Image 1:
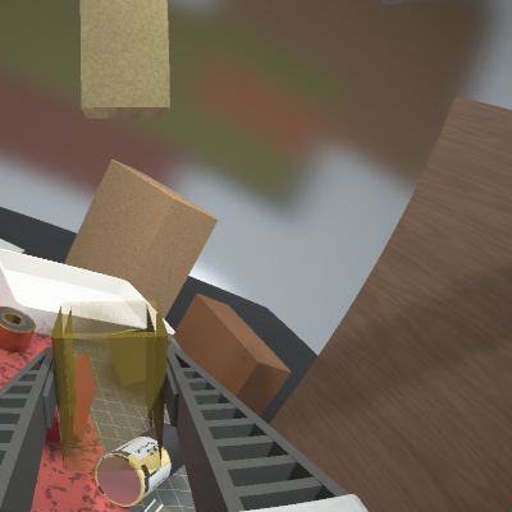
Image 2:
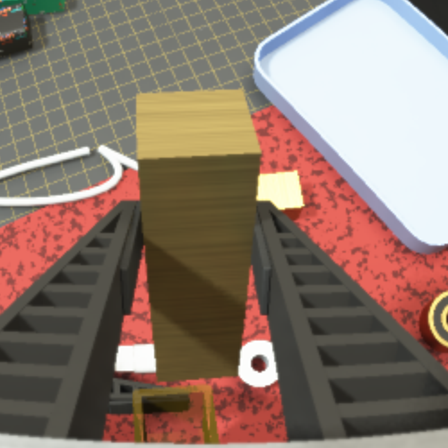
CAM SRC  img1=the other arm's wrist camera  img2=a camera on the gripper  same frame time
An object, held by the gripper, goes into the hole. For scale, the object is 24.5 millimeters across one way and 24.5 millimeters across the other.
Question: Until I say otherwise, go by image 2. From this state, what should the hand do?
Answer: Move the object 7.6 mm left and 5.3 mm away from the camera. Then guide it straight in.
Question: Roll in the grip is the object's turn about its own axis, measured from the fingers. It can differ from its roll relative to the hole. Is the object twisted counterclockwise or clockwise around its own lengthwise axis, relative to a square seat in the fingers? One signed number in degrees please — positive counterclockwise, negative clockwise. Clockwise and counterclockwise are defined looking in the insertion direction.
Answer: +5
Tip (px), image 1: (124, 113)
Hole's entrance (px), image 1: (109, 317)
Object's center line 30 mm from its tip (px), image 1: (123, 24)
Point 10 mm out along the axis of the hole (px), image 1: (108, 286)
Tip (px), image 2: (194, 346)
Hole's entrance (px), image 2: (175, 421)
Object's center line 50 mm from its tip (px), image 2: (194, 234)
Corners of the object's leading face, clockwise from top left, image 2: (153, 317), (228, 312), (238, 376), (156, 382)
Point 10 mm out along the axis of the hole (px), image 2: (174, 410)
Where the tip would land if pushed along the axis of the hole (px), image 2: (194, 432)
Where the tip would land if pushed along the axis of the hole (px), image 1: (126, 309)
